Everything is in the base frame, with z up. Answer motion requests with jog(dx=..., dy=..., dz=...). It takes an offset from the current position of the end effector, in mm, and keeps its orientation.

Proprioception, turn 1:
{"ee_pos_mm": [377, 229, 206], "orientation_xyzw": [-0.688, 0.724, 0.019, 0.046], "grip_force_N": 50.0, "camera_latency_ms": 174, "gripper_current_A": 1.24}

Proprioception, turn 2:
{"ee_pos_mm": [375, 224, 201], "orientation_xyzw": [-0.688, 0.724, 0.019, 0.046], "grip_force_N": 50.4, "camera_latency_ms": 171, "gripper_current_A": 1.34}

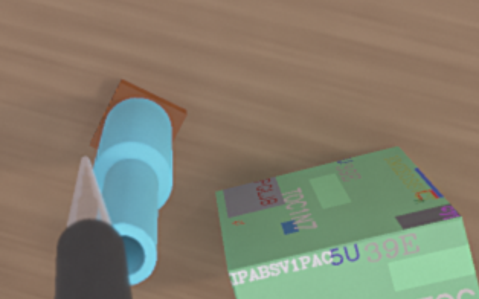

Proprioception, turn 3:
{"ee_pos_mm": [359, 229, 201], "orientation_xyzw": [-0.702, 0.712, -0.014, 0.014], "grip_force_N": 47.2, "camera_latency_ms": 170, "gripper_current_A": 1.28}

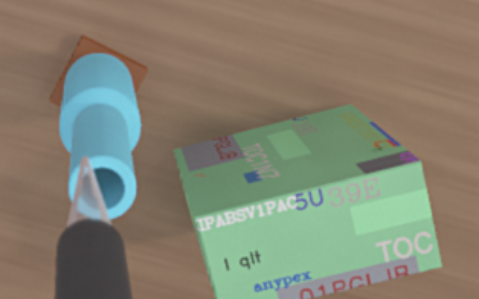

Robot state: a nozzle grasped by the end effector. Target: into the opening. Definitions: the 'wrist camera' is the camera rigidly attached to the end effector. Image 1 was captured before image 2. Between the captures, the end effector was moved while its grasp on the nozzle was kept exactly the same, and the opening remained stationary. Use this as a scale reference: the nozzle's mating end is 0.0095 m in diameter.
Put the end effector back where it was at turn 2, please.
jog(dx=16, dy=-5, dz=0)
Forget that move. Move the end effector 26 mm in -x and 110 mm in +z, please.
jog(dx=-26, dy=0, dz=110)
